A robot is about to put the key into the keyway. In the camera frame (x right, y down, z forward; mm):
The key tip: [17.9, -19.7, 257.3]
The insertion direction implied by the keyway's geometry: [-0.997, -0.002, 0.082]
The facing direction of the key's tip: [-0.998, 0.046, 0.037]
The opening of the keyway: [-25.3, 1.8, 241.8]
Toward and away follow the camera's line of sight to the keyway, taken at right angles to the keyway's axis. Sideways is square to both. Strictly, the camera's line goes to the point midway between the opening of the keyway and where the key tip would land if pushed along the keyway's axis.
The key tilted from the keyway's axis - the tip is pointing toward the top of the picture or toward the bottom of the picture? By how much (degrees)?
Down, 3°

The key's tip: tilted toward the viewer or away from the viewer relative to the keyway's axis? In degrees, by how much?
Toward, 3°

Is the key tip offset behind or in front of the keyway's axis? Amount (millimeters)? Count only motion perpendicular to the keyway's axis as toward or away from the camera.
Behind, 19.8 mm

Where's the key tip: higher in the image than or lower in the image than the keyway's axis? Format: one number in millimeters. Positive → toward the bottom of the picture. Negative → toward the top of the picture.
-20.9
